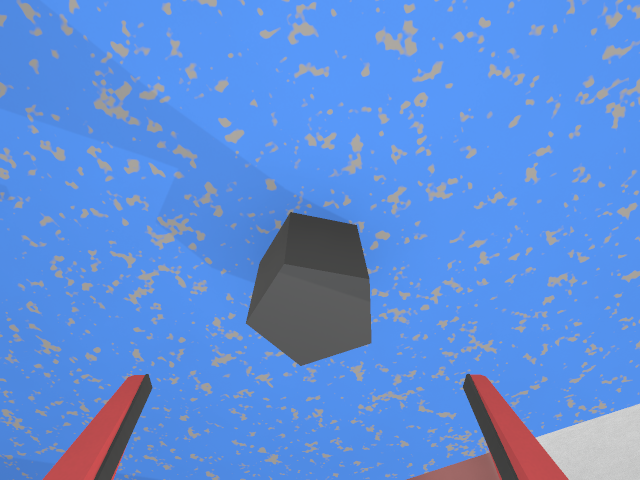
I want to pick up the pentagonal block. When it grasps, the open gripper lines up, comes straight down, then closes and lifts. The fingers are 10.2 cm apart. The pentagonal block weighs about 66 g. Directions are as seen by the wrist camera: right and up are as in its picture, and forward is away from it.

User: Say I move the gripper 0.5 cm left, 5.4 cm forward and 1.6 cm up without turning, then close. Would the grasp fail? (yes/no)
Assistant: no

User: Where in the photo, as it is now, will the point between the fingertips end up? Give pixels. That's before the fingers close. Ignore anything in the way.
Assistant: [302, 303]

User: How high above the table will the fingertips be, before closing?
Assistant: 1.4 cm

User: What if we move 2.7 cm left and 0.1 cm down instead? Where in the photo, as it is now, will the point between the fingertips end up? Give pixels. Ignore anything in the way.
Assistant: [226, 384]

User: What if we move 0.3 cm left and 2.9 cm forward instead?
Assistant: [303, 353]
